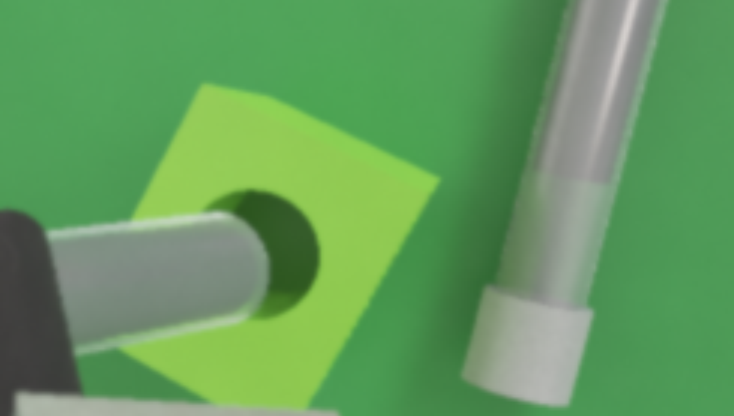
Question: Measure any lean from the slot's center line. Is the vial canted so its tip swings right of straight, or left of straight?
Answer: Right
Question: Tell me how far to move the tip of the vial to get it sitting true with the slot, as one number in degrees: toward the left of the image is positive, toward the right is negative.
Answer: 26°
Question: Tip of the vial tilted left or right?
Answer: Right
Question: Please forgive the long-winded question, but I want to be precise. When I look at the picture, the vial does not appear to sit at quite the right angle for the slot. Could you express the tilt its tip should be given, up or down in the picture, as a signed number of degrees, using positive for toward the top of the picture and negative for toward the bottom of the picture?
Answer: -2°
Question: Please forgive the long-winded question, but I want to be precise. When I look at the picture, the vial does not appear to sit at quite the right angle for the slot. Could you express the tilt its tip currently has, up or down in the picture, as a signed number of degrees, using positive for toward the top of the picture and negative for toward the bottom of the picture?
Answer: +2°
